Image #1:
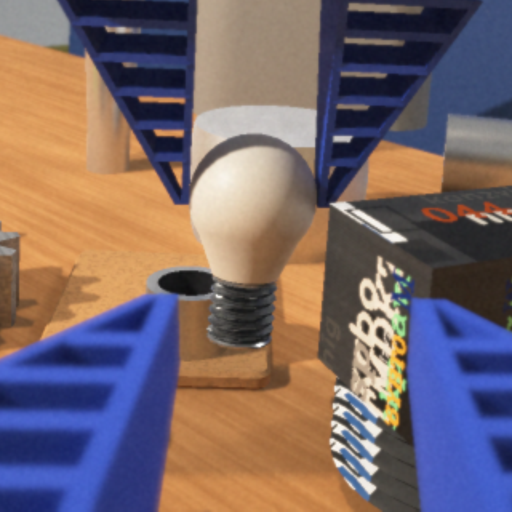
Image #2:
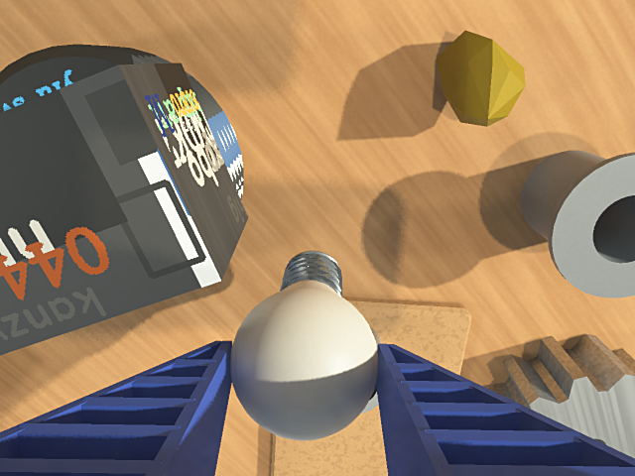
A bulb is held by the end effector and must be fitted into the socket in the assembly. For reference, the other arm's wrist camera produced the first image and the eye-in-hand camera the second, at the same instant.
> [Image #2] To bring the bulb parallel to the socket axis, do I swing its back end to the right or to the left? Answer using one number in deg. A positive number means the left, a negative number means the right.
-3
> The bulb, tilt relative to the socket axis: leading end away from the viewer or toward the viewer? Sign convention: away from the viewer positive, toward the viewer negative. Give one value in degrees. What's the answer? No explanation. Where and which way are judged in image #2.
-6
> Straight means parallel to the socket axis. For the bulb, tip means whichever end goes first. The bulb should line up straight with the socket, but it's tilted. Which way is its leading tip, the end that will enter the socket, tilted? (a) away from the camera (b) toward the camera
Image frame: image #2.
b
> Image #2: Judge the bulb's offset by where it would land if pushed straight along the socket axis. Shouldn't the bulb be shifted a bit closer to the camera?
No
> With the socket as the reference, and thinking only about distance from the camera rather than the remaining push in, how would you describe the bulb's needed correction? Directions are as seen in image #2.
Further from the camera
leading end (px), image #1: (239, 339)
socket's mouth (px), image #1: (190, 282)
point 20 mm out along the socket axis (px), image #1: (194, 202)
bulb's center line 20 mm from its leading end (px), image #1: (248, 245)
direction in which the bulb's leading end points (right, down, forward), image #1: [-0.10, 0.99, 0.08]
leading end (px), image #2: (313, 274)
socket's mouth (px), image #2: (349, 383)
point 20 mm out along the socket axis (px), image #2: (355, 440)
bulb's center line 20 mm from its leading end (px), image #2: (308, 326)
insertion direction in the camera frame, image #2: [0.00, -0.35, 0.94]
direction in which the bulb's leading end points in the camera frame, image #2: [0.04, -0.44, 0.90]
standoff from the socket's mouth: 0.9 mm
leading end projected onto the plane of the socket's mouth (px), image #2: (313, 273)
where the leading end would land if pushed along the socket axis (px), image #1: (238, 343)
